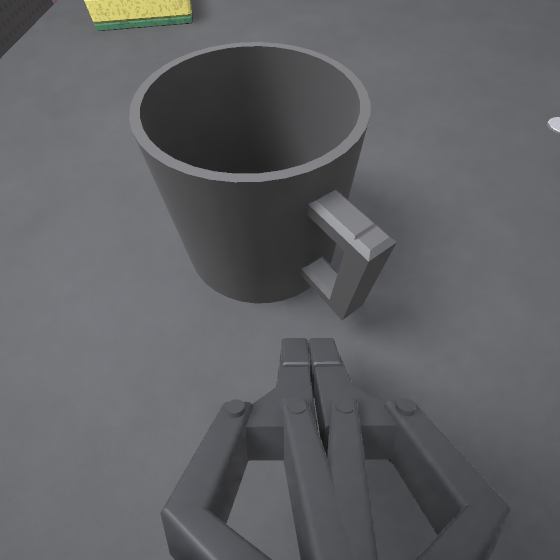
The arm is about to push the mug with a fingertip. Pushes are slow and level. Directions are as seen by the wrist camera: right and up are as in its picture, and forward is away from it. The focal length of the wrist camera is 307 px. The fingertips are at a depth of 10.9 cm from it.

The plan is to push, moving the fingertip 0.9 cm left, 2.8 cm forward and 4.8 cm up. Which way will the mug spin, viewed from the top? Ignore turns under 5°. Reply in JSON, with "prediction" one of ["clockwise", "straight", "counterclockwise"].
{"prediction": "straight"}
